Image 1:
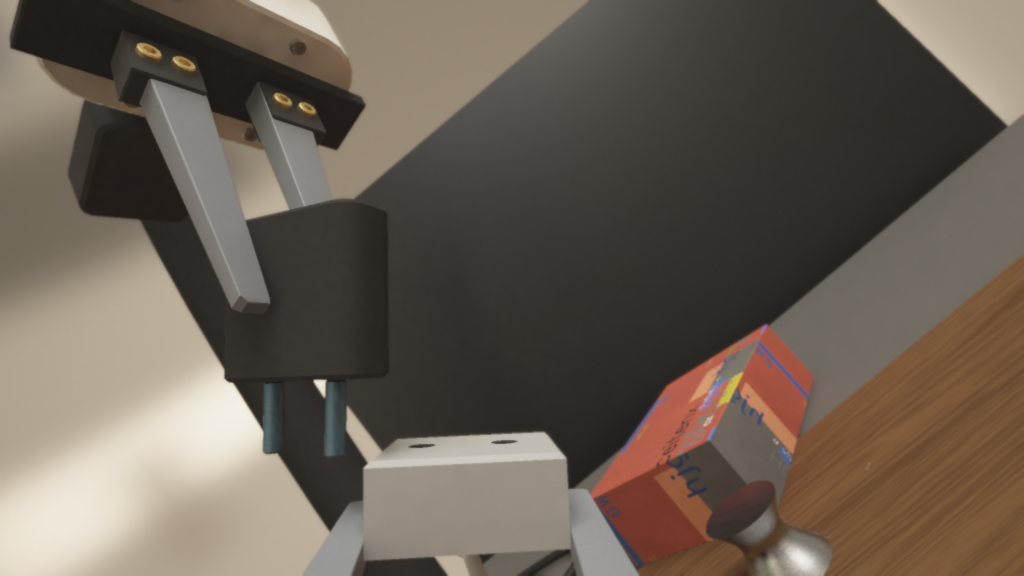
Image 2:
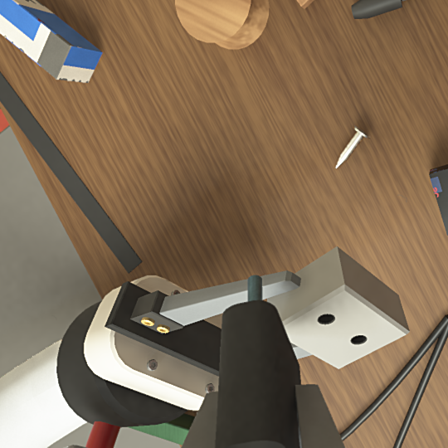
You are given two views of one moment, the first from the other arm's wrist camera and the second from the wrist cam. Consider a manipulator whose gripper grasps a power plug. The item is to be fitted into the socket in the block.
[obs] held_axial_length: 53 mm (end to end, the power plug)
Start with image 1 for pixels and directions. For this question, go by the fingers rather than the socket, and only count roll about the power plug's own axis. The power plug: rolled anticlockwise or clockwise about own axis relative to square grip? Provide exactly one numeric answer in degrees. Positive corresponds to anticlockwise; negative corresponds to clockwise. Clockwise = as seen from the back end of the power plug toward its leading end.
+12
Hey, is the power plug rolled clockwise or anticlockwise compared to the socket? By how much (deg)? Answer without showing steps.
Clockwise, 30°
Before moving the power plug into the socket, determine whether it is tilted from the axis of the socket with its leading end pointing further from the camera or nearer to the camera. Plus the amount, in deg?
0°
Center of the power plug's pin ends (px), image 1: (303, 454)
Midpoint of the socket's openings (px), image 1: (463, 443)
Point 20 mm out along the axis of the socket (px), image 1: (460, 356)
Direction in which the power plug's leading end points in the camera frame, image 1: [0.04, 0.99, -0.14]
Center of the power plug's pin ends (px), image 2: (262, 297)
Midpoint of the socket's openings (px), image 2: (343, 329)
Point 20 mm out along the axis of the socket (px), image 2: (352, 383)
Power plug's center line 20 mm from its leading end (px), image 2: (264, 353)
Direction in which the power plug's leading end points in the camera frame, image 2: [-0.08, -0.66, 0.75]
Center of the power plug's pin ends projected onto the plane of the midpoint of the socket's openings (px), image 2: (262, 296)
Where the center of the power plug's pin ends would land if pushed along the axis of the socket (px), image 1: (303, 455)
